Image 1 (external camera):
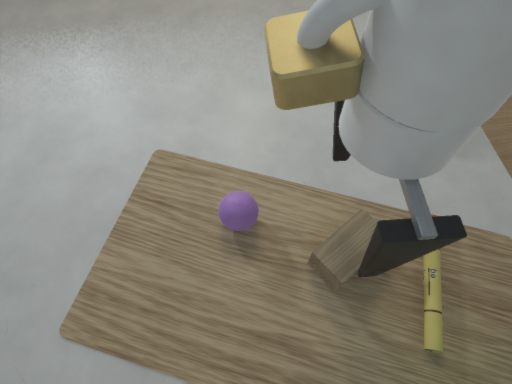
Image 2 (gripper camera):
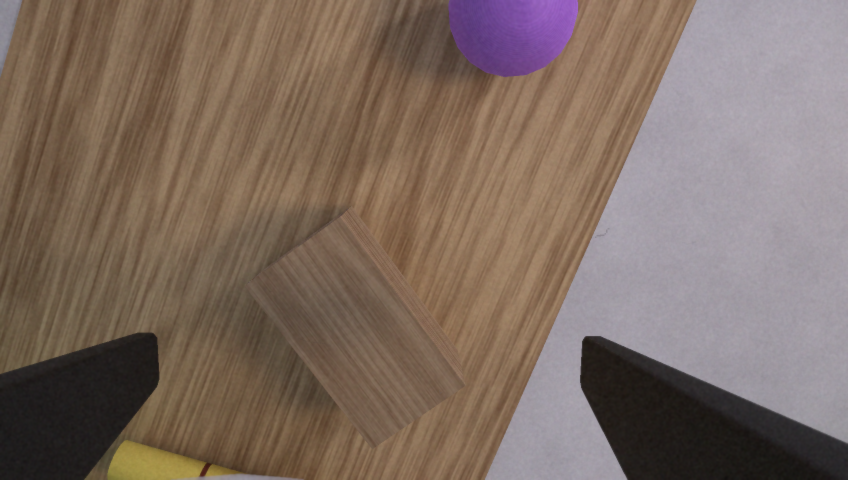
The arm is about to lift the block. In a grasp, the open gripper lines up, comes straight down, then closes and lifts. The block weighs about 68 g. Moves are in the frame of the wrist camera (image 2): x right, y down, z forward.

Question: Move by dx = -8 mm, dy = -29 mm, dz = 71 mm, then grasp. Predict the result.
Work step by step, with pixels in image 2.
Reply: Open fingertips: (222, 239) and (509, 242)
Their height above the table: 20 mm
Way in: clear.
The fingers overlap it by 18 mm from their tips.
They meet a corner or a slope.
That's too steep for friction to hold.
Answer: It slips out as the fingers close.

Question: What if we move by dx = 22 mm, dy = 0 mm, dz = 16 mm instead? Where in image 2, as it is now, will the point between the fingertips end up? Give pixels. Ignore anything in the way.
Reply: (457, 348)

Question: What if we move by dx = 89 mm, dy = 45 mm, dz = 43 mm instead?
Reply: (659, 472)

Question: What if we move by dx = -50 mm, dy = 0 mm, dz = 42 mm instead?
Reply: (227, 333)

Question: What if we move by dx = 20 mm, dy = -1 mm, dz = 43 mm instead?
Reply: (446, 329)
